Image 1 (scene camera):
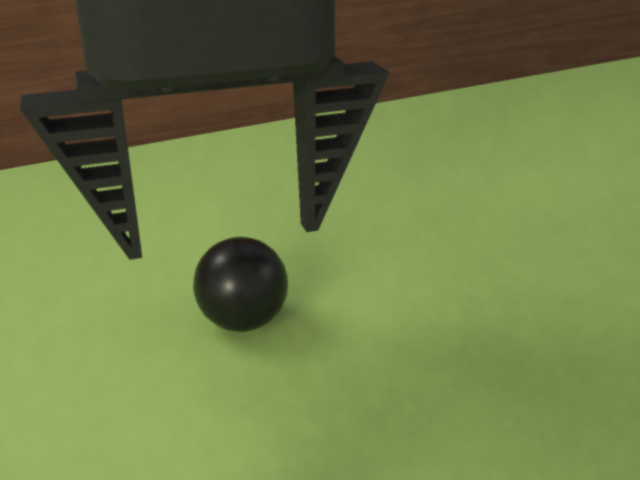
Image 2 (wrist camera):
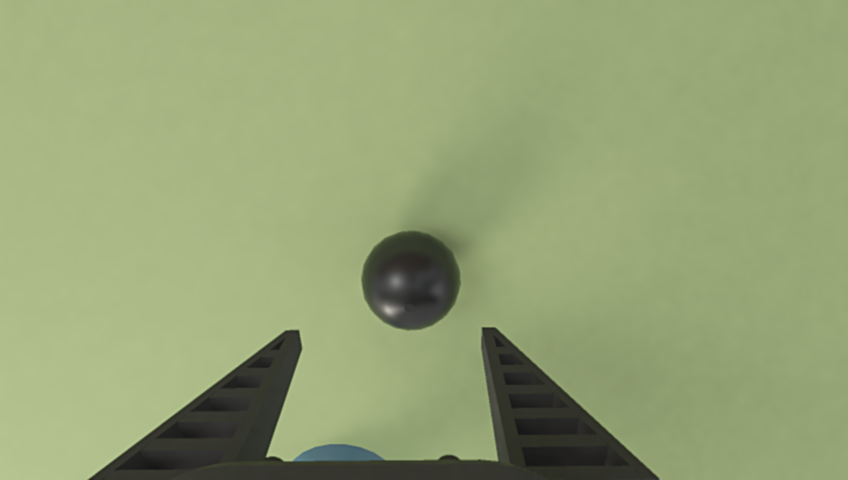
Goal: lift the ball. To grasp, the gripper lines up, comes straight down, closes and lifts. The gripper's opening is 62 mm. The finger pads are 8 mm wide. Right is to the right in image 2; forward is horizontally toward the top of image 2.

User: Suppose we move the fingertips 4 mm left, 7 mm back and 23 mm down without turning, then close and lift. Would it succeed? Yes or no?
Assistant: No
